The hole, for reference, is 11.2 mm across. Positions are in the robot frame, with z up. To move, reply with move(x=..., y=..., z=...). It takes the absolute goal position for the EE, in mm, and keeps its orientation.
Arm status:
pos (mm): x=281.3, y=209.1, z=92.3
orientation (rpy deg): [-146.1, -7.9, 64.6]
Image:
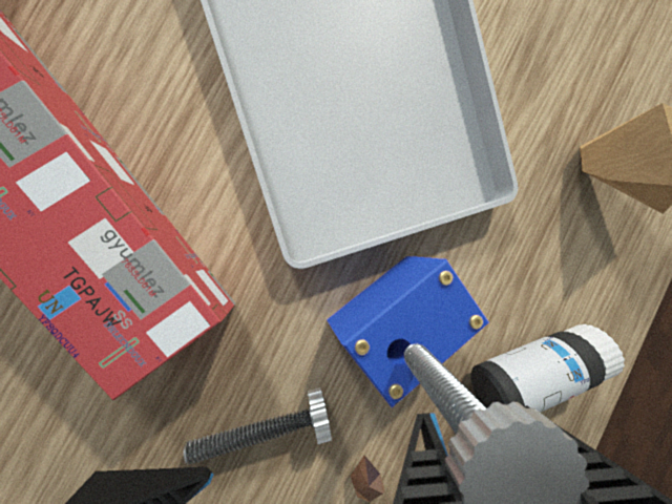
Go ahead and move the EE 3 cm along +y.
move(x=281.3, y=239.1, z=92.3)
